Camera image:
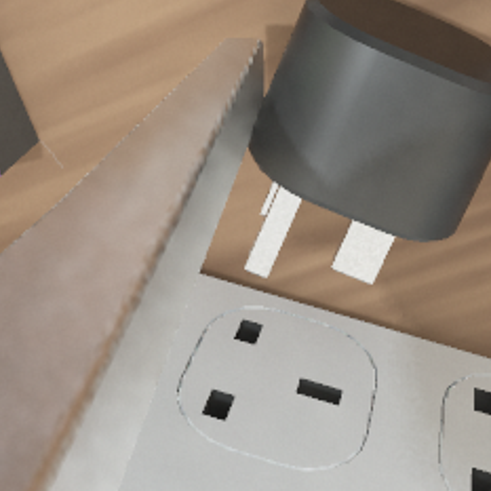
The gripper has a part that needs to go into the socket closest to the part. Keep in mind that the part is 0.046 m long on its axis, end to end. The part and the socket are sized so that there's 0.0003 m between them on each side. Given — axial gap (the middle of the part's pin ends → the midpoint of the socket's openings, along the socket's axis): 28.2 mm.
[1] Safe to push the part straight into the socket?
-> No. Swing the part's back end 9° to the left and 6° toward the viewer, pivoting on its tip. Roll it 5° clockwise, as seen from its back end. Then push it straight in.

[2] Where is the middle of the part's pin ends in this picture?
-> (313,257)

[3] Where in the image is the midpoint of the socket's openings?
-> (281,380)

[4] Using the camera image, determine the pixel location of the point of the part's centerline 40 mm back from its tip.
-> (401,61)

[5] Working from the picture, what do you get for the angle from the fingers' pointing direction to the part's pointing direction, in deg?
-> 95°

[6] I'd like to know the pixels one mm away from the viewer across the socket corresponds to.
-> 3.6

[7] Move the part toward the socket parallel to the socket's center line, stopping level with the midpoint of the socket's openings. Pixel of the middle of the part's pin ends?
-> (281,380)

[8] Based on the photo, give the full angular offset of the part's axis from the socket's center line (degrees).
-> 11°
